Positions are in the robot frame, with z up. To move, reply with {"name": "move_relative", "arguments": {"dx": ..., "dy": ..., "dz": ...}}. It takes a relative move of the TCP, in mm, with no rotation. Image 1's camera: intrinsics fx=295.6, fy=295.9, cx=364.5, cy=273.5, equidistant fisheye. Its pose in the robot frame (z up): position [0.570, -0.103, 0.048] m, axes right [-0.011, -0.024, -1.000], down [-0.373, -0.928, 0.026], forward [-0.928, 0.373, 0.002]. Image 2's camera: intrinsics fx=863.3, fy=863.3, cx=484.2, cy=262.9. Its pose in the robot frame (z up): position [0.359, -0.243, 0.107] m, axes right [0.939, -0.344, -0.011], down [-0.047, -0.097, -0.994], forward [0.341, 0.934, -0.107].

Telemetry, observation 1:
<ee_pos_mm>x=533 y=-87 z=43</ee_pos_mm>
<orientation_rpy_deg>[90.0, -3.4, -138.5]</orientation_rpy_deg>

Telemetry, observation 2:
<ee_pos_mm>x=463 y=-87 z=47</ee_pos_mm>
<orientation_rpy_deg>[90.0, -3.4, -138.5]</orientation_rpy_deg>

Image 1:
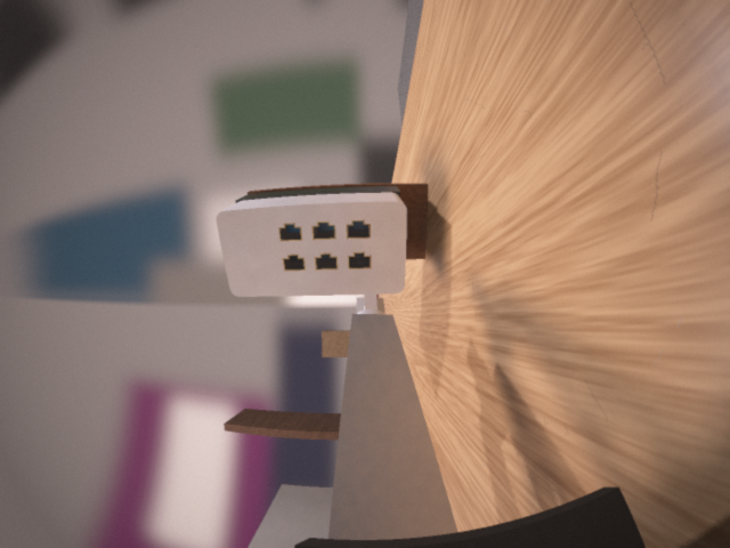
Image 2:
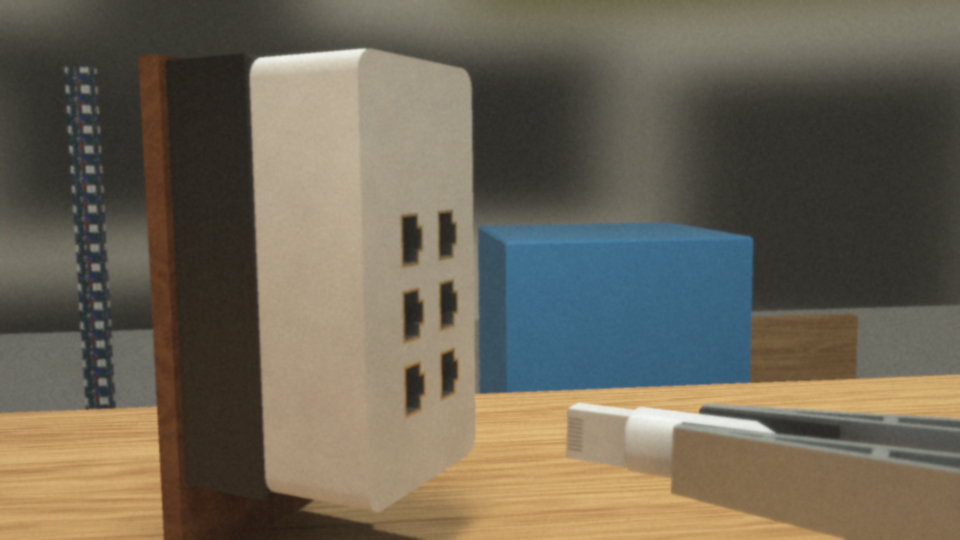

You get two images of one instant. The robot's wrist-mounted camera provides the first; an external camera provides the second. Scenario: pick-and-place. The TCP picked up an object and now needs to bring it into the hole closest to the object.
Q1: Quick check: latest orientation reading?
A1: [90.0, -3.4, -138.5]
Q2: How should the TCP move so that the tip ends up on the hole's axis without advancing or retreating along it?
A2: {"name": "move_relative", "arguments": {"dx": 1, "dy": 1, "dz": 5}}
